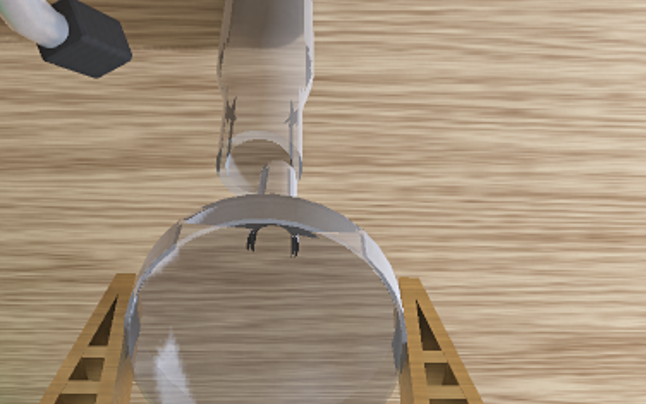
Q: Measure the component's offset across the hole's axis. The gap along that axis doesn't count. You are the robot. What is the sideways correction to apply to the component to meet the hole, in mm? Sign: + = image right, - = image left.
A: -5.0 mm

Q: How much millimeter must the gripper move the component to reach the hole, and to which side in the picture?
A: 5.0 mm to the left

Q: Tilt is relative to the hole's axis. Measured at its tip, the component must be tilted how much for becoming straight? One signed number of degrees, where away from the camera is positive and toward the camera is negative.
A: -15°

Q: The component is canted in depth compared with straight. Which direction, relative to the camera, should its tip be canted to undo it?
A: Toward the camera

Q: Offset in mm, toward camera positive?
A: 3.3 mm
